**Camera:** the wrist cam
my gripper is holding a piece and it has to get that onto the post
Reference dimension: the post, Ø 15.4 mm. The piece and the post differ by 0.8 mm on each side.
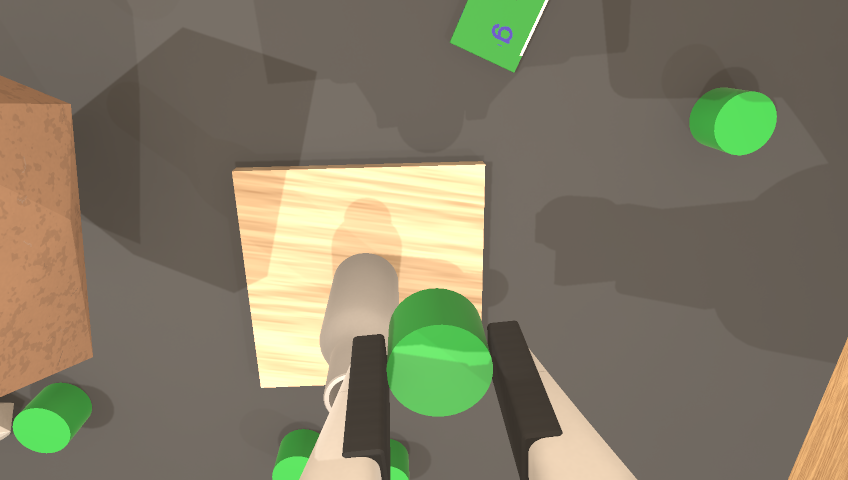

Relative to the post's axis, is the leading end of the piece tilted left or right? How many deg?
Right, 1 degree
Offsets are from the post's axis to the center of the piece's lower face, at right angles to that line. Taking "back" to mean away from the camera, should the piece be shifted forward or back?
back
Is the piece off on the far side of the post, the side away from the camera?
No
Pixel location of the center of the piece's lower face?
(435,330)
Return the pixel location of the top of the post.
(353,399)
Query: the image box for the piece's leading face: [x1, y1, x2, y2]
[389, 287, 481, 369]
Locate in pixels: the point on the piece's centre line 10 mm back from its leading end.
(437,354)
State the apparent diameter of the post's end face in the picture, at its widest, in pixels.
61 px
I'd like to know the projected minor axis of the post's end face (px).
51 px
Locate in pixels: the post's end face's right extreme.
(384,398)
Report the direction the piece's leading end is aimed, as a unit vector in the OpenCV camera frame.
[-0.02, -0.34, 0.94]
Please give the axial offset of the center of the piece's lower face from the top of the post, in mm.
10.5 mm
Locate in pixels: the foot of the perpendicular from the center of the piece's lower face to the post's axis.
(351,426)
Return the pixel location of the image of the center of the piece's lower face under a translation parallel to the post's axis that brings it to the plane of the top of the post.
(432,308)
